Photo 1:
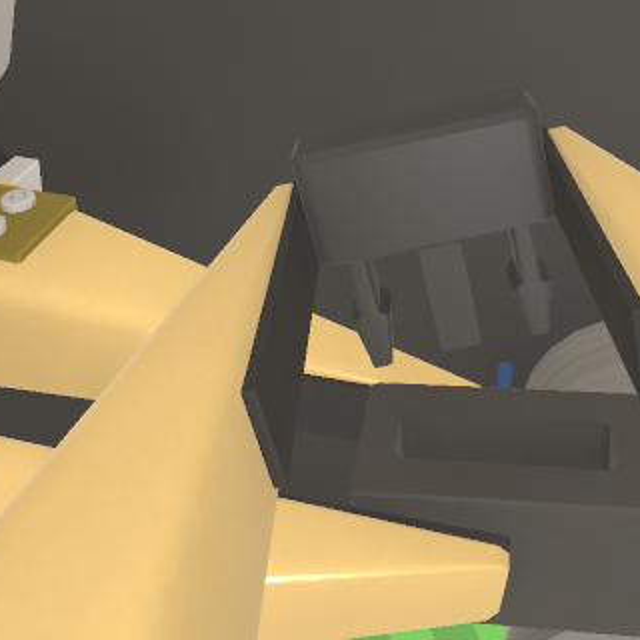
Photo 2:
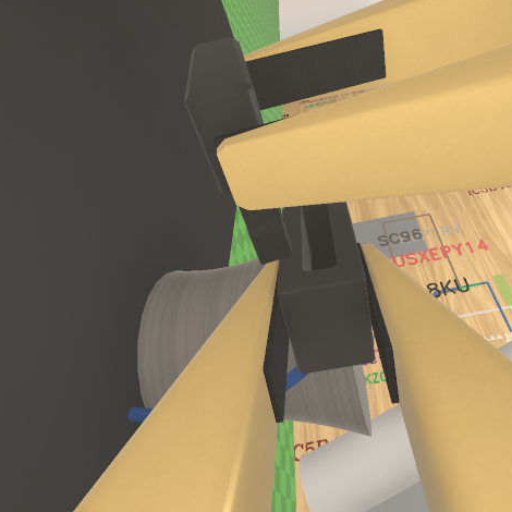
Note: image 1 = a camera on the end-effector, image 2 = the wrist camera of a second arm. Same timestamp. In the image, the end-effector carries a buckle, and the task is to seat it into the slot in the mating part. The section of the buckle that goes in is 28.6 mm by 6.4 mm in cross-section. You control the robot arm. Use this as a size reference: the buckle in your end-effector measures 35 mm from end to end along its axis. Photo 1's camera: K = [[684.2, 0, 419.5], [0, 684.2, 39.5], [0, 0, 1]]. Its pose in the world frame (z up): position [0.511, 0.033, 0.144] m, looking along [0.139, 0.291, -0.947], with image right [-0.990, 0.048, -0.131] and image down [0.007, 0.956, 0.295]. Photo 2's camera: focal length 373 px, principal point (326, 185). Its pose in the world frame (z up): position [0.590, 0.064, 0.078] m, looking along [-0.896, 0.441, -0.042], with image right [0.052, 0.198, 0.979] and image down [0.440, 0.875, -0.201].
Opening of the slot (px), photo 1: (503, 439)
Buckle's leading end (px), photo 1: (459, 334)
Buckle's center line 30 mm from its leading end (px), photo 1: (419, 153)
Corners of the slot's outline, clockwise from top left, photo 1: (400, 411), (609, 421), (618, 470), (393, 457)
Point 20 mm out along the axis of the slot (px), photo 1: (501, 323)
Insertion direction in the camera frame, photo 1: [0.06, 0.94, 0.34]
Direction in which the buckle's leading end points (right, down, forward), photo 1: [0.20, 0.94, 0.29]
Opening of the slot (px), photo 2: (316, 230)
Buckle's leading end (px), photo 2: (268, 219)
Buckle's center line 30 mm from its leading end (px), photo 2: (224, 88)
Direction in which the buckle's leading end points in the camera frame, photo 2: [0.16, 0.80, 0.57]
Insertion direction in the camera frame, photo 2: [0.14, 0.89, 0.44]
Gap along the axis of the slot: 8.9 mm
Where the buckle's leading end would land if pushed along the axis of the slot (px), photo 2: (276, 252)
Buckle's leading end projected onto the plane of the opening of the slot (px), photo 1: (461, 380)
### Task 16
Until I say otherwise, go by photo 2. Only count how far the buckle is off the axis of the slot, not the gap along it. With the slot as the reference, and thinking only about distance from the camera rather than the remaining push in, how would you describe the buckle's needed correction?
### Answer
Further from the camera
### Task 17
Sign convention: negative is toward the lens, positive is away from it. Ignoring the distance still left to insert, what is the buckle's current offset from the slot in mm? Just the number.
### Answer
-5.0
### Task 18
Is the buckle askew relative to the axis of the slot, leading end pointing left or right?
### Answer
Right
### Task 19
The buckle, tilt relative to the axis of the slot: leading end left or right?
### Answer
Right
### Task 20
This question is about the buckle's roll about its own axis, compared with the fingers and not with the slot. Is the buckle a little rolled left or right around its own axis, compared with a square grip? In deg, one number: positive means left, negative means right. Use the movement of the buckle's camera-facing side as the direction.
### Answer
0
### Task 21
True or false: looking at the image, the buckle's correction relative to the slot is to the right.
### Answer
True
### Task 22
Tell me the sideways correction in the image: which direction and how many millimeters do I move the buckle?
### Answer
Right, 10.2 mm
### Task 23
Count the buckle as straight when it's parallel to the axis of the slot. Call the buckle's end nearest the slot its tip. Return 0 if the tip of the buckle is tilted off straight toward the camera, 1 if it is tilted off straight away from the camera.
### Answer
1
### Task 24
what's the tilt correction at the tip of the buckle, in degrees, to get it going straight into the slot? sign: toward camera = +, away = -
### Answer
+8°
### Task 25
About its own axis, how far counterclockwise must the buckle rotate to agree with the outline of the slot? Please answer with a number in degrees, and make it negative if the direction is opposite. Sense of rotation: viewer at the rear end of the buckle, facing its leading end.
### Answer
-10
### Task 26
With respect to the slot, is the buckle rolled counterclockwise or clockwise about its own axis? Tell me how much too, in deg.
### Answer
Counterclockwise, 10 degrees
